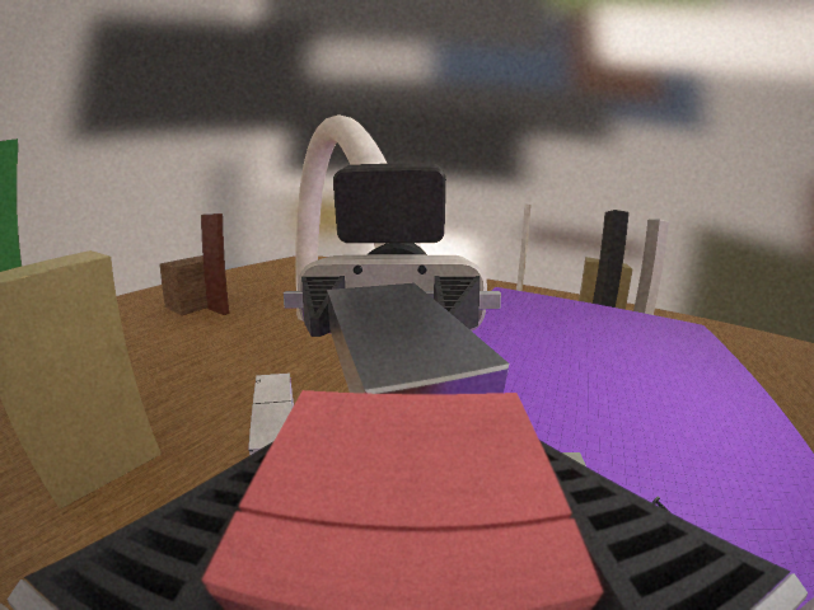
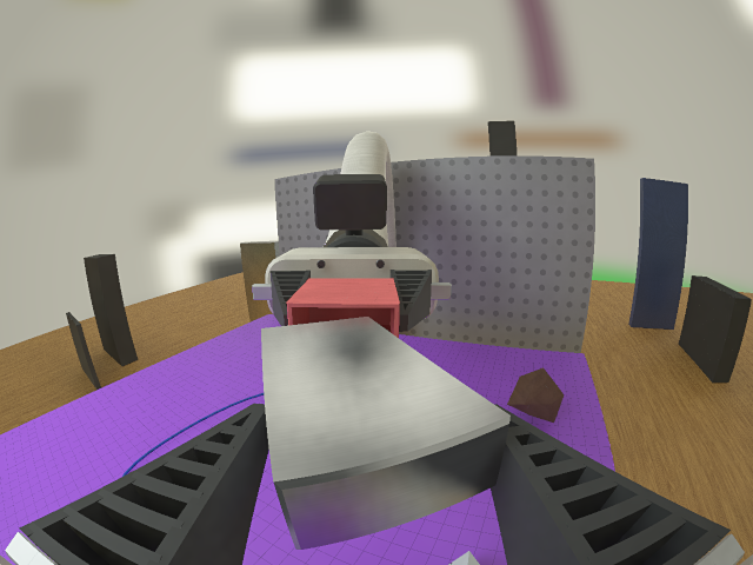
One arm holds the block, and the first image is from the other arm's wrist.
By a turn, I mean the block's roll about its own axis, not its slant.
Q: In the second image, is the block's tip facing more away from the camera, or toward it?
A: away

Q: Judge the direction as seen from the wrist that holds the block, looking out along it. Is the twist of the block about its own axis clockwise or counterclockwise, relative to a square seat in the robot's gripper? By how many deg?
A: 2° counterclockwise

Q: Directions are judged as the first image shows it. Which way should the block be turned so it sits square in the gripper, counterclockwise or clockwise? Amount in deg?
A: 2° counterclockwise

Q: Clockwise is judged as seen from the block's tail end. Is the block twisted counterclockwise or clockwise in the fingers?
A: counterclockwise

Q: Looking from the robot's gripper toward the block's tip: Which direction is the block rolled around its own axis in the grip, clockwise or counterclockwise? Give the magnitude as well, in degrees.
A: 2° counterclockwise
